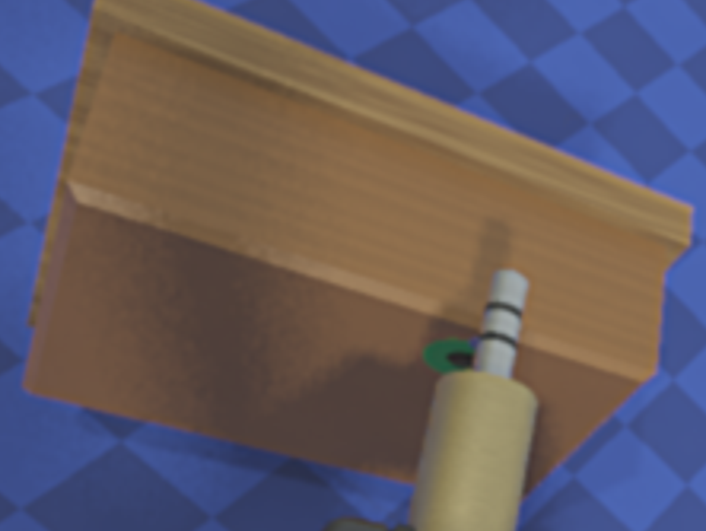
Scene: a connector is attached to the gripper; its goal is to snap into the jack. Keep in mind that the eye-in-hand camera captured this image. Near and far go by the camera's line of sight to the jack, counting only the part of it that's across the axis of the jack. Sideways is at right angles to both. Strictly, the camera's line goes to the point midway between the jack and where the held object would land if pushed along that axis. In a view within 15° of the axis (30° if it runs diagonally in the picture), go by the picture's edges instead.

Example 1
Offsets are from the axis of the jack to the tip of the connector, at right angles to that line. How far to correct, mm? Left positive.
3.3 mm
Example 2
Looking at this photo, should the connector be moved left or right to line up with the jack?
It should be moved left.
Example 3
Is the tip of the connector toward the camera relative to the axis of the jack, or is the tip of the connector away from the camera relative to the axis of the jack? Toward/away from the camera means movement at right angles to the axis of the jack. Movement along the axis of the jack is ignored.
Toward
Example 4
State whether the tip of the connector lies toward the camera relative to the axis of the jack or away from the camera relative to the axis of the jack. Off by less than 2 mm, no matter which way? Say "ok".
Toward
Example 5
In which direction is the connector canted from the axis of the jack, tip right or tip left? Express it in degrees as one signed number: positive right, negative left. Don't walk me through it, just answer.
2.3
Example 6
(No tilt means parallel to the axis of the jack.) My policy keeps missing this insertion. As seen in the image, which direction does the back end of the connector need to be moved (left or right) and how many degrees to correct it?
Right, 2.3 degrees
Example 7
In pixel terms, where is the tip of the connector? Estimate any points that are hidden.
(510, 276)
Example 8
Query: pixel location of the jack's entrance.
(464, 360)
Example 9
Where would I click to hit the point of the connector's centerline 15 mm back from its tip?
(485, 404)
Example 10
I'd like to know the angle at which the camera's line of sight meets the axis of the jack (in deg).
59.9 degrees
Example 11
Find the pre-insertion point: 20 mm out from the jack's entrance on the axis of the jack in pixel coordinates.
(441, 512)
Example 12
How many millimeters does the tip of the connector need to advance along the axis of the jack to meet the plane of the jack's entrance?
4.3 mm
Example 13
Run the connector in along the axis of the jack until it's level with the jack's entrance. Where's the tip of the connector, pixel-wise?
(515, 241)
